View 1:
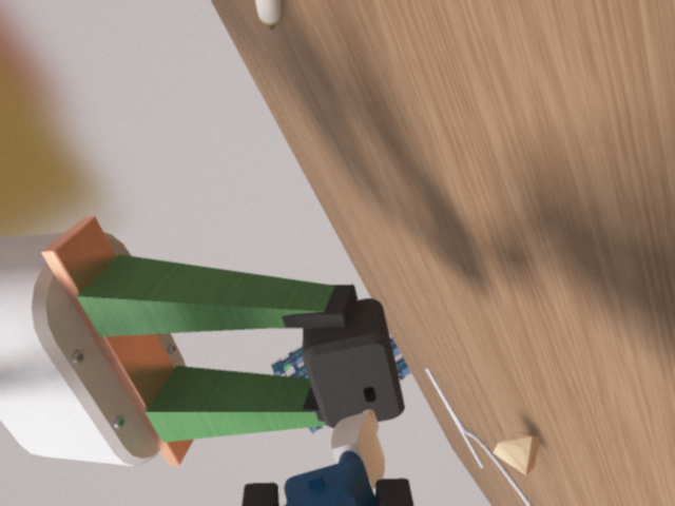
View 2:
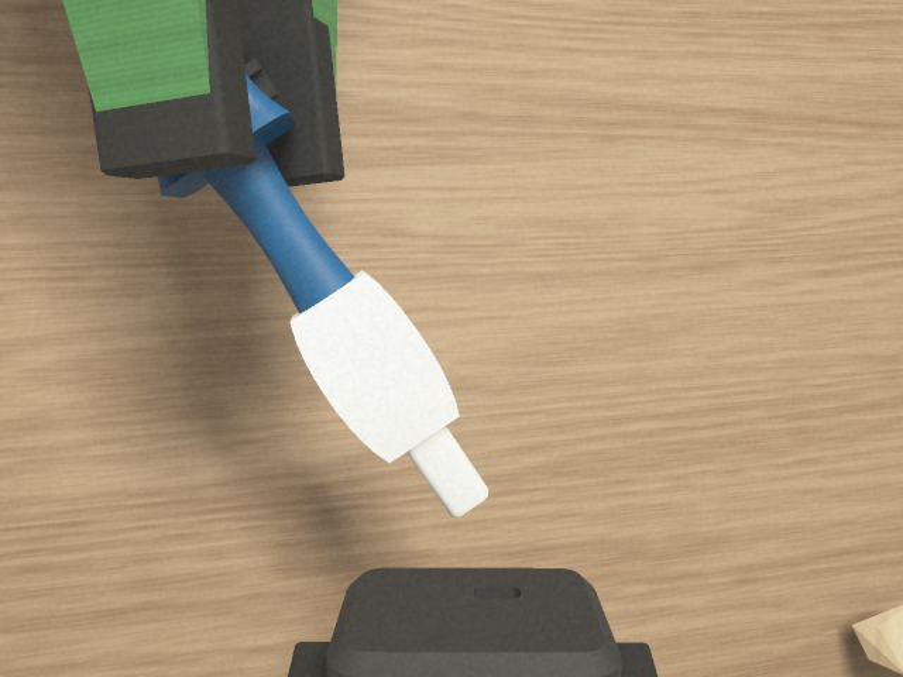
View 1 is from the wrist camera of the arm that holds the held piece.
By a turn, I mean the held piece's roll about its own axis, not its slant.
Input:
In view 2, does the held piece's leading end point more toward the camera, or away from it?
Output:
away
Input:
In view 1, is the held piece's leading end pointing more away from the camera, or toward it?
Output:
away
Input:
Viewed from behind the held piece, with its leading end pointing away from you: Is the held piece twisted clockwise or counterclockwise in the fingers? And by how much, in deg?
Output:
counterclockwise, 19 degrees
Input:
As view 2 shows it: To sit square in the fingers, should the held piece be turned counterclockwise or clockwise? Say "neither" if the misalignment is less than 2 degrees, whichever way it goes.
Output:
clockwise
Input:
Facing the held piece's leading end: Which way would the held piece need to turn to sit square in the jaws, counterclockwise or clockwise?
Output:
counterclockwise
